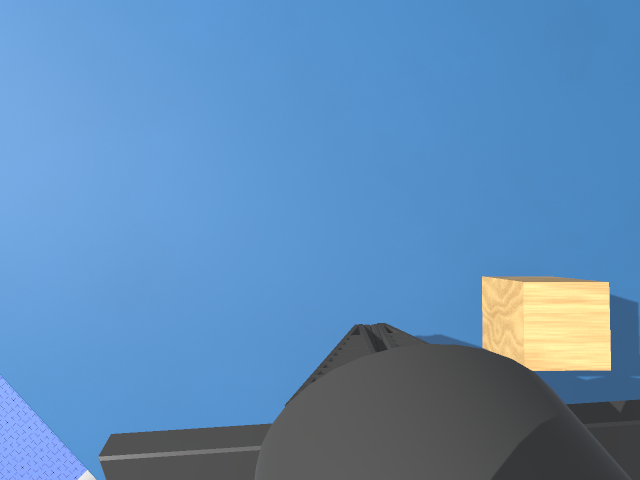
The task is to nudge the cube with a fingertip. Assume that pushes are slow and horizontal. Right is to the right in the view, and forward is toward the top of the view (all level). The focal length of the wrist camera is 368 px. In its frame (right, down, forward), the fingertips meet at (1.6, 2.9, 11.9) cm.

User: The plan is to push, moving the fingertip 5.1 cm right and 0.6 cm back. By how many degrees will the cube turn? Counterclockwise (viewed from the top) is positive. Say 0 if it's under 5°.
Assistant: 25

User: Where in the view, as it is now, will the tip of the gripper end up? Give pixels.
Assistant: (523, 347)
